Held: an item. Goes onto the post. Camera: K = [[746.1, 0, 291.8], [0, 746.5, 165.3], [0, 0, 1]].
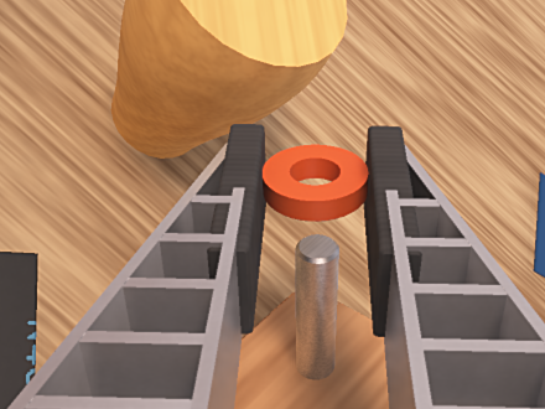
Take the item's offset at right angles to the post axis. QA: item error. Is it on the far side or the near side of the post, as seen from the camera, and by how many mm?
Near side, 3.1 mm
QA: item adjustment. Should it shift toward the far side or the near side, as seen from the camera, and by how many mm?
Far side, 3.1 mm
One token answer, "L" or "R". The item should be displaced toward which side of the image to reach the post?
R
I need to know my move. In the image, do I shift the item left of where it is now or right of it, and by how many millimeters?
Right of it, 0.6 mm
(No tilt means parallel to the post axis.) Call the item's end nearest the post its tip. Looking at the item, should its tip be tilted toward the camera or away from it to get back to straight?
away
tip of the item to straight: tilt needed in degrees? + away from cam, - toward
+3°
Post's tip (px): [317, 246]
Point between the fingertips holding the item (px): [315, 164]
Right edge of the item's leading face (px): [367, 192]
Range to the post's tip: 14.8 cm
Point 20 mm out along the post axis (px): [319, 162]
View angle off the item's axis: 56°
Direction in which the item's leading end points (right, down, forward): [0.02, 0.85, 0.52]
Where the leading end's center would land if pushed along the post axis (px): [314, 256]
